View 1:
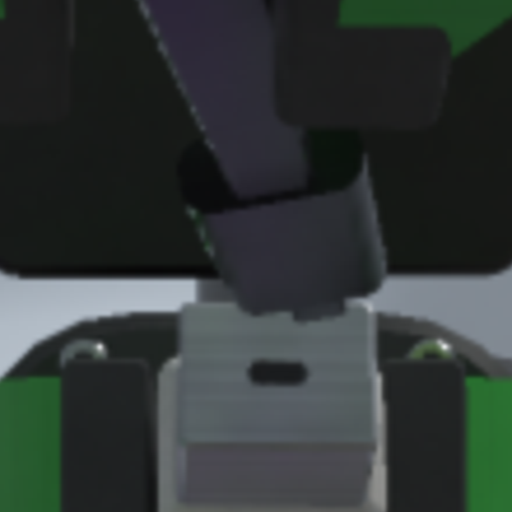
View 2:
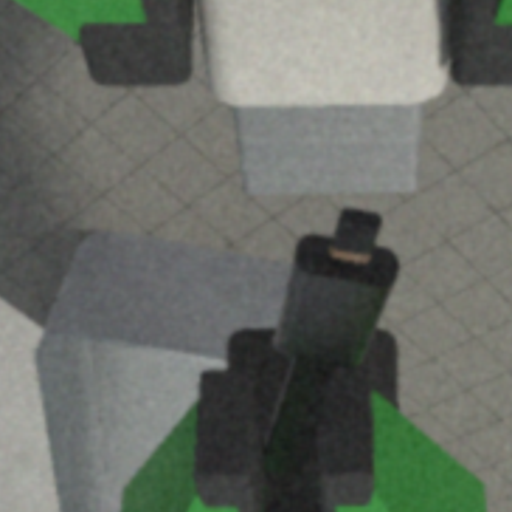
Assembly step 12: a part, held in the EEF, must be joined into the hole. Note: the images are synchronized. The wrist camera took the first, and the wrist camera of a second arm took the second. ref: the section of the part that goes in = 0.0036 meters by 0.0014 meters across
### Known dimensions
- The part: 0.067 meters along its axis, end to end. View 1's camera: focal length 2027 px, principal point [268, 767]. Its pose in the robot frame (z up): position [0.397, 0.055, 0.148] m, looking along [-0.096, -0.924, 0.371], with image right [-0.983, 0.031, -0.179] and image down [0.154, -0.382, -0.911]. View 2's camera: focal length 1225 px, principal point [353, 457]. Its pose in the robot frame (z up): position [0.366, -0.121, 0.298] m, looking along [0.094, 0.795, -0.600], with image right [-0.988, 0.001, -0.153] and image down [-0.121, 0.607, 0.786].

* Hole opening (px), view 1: [278, 372]
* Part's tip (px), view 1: [319, 309]
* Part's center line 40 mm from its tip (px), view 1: [237, 67]
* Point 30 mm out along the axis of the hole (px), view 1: [305, 91]
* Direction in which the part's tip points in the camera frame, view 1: [0.11, 0.04, 0.99]
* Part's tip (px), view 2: [361, 217]
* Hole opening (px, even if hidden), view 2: [331, 144]
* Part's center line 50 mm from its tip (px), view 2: [296, 416]
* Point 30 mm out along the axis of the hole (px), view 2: [339, 378]
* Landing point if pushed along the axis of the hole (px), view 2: [360, 146]
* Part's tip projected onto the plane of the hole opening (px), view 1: [311, 369]

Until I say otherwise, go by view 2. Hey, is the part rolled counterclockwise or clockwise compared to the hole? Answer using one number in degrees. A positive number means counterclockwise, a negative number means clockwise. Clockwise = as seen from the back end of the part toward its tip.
6.8

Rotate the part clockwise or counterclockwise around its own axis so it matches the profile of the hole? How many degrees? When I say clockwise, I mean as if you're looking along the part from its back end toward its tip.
Clockwise, 6.8°

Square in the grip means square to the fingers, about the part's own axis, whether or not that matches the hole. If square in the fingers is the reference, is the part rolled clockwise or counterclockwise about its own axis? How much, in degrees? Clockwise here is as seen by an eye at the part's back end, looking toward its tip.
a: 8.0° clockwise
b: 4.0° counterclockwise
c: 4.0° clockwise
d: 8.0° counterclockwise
d

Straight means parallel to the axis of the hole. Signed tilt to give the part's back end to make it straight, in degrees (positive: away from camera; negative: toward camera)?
-15.8°

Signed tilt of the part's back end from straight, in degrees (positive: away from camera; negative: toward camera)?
+15.8°

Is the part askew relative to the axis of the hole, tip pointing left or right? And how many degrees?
Right, 9.1°

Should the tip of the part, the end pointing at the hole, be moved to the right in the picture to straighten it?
No
